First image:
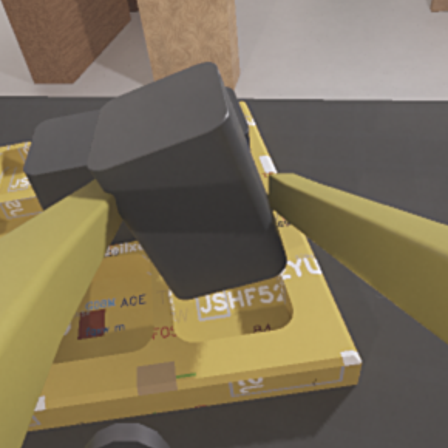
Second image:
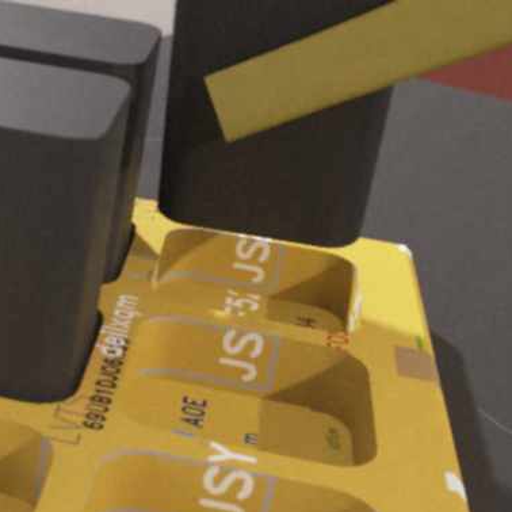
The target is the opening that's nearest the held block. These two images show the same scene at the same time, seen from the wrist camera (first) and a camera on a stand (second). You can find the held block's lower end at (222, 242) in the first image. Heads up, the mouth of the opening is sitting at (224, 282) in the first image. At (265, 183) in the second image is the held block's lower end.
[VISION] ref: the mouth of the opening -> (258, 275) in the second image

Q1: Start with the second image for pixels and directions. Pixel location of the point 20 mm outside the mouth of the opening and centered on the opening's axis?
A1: (277, 189)
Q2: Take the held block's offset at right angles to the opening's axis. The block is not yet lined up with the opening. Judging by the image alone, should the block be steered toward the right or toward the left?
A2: Toward the right
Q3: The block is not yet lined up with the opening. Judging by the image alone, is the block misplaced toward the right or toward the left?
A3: Toward the left
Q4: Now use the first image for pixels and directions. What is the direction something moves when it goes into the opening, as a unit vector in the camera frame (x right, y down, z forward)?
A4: [0.19, 0.78, 0.60]
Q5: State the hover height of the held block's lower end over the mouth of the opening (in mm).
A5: 20.2
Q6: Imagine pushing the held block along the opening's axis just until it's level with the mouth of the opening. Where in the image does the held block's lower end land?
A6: (227, 276)
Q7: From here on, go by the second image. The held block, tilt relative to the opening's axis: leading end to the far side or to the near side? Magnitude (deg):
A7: 13.6° to the far side
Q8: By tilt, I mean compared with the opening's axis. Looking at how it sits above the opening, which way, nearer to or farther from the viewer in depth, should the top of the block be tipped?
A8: Away from the viewer
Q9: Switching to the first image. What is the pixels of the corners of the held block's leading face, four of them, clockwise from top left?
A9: (170, 219), (266, 189), (292, 273), (171, 305)
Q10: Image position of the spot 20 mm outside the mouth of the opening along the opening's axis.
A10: (219, 249)
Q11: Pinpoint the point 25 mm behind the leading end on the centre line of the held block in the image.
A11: (198, 194)
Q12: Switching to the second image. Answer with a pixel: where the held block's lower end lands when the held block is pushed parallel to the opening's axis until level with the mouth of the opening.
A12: (247, 270)
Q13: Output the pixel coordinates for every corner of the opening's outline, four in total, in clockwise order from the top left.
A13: (168, 223), (356, 256), (365, 338), (146, 297)
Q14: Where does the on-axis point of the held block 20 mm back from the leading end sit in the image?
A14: (279, 98)
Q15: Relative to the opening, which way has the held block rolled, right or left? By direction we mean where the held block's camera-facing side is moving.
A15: Left
